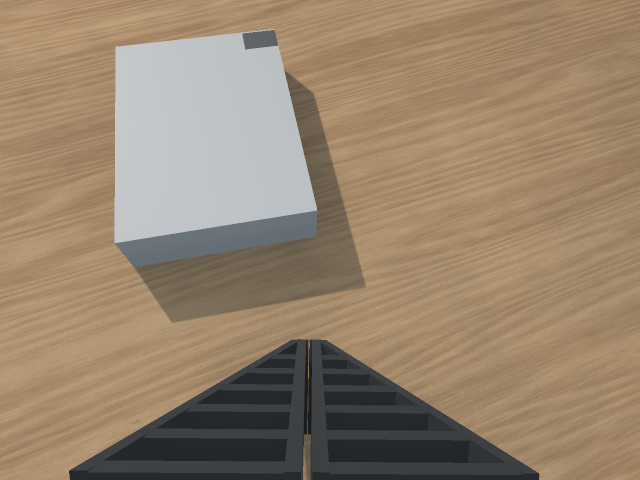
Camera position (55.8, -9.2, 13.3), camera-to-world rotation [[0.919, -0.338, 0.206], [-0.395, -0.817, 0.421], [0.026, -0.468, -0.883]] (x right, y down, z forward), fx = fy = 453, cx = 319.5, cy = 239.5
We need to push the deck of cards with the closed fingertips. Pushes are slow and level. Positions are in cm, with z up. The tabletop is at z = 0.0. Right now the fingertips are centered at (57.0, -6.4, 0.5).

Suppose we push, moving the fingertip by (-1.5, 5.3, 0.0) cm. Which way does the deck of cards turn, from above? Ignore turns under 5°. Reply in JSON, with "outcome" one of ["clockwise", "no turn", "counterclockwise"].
{"outcome": "clockwise"}

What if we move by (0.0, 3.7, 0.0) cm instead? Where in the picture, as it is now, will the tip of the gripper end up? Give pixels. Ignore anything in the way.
(263, 246)
